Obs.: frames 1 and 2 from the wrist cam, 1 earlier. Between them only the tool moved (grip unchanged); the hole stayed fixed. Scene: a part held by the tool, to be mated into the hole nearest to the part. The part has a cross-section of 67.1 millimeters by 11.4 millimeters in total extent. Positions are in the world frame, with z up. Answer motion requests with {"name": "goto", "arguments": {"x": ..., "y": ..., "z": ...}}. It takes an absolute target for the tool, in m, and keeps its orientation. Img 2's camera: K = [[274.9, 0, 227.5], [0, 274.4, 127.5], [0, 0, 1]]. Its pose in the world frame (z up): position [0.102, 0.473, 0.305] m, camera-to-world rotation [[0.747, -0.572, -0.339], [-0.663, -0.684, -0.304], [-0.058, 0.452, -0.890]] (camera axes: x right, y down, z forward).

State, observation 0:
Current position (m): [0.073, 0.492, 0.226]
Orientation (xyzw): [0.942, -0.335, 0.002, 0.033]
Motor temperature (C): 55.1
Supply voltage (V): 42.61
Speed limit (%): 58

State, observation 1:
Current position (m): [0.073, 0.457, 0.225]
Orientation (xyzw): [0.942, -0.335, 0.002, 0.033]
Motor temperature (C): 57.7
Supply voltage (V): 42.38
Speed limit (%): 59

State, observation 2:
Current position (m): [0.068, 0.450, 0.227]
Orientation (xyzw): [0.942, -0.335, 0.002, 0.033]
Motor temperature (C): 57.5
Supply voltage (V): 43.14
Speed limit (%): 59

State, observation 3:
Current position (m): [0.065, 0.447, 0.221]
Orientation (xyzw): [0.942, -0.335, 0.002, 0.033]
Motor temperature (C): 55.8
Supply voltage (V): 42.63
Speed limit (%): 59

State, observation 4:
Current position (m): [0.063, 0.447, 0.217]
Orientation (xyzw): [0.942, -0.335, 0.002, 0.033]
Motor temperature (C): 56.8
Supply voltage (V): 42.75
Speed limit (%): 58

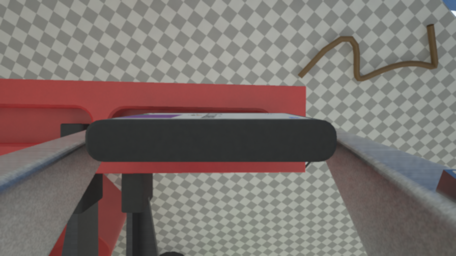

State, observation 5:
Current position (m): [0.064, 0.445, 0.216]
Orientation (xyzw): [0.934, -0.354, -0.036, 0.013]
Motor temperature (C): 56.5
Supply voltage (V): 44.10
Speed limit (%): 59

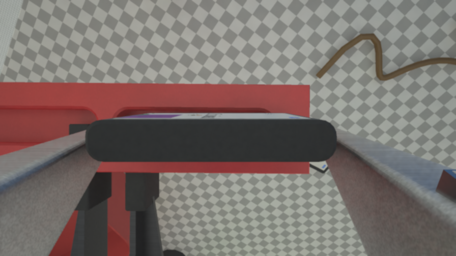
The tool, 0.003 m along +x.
{"name": "goto", "arguments": {"x": 0.067, "y": 0.445, "z": 0.216}}
